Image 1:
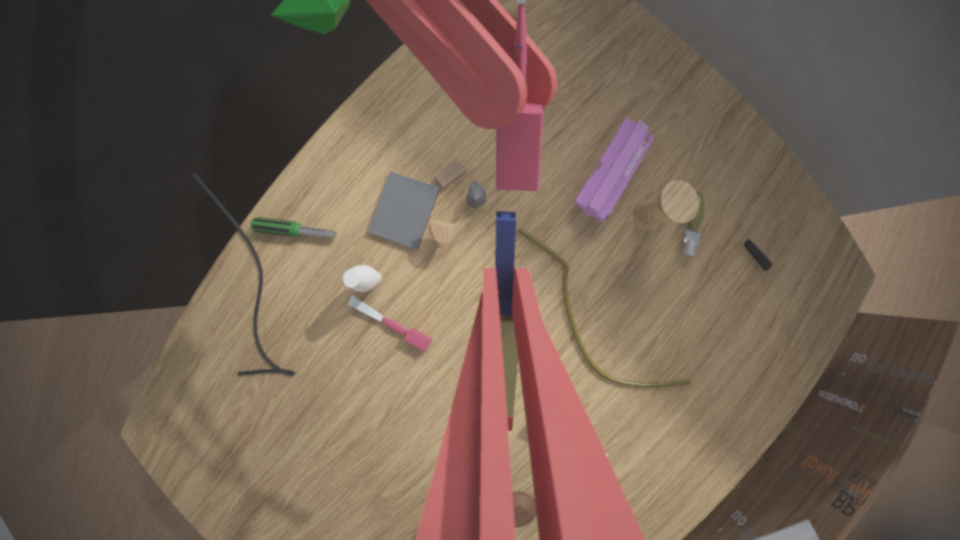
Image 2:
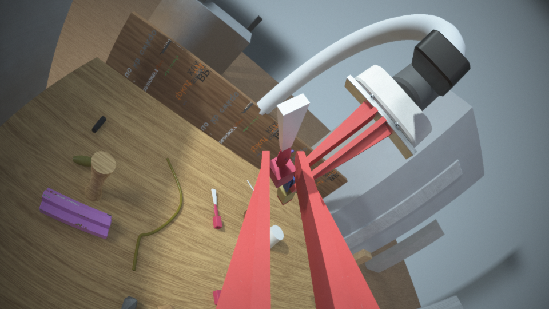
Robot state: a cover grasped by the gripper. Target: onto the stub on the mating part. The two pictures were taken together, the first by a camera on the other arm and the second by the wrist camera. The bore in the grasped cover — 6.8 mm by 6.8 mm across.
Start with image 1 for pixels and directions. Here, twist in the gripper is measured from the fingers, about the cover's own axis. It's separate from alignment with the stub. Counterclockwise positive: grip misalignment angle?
+29°
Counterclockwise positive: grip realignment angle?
-29°
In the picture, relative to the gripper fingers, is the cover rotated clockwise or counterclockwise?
It's rotated counterclockwise.
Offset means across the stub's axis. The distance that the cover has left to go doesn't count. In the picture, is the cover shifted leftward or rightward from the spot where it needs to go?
It's shifted rightward.
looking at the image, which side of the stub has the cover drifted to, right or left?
right
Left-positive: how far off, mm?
-3 mm
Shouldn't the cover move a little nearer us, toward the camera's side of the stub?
Yes
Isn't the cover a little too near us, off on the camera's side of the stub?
No
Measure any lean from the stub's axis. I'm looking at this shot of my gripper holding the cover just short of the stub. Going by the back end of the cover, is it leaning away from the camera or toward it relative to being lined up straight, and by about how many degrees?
Toward the camera, 2°
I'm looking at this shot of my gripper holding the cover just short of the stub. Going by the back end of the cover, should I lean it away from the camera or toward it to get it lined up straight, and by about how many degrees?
Away from the camera, 2°
